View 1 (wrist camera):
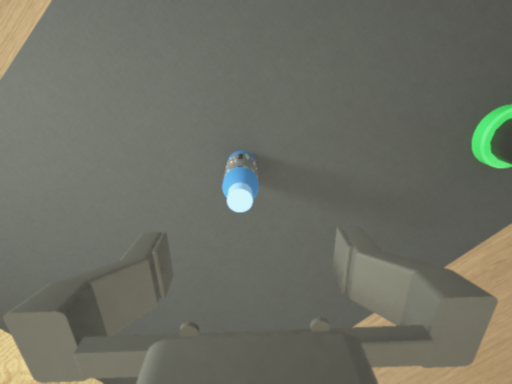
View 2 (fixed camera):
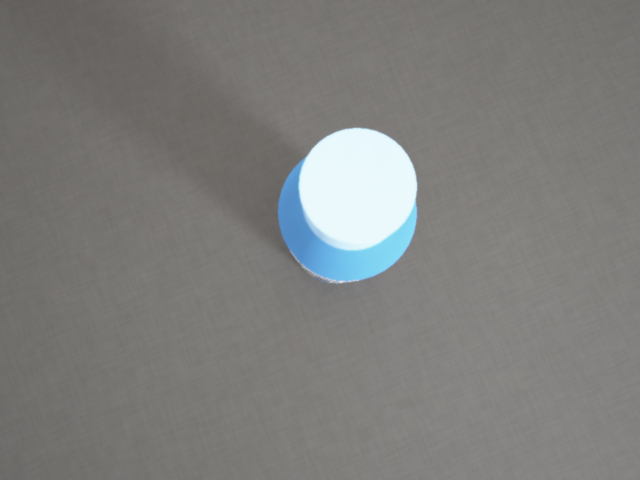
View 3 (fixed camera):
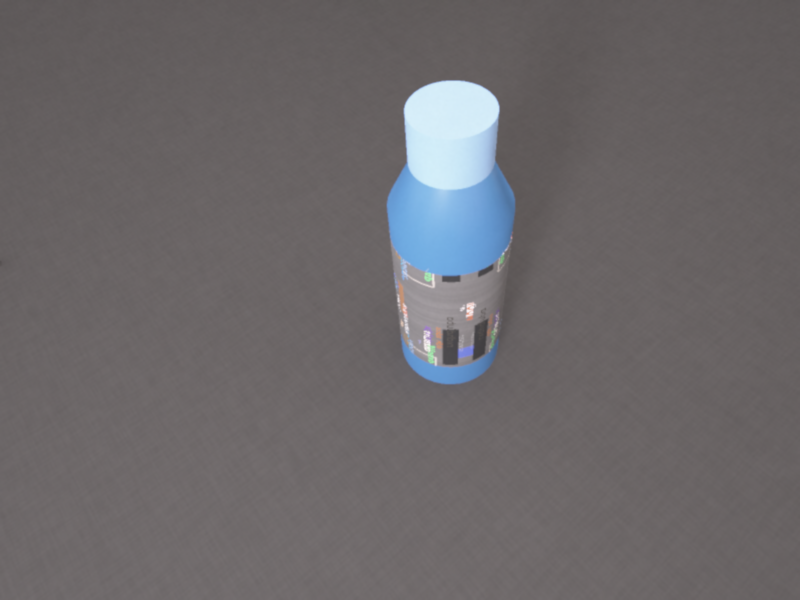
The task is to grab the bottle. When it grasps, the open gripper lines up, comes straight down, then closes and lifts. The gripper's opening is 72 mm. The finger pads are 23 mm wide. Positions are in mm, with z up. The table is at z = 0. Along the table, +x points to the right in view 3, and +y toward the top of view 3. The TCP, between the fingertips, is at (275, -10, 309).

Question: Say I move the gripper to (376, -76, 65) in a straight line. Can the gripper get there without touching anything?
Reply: No
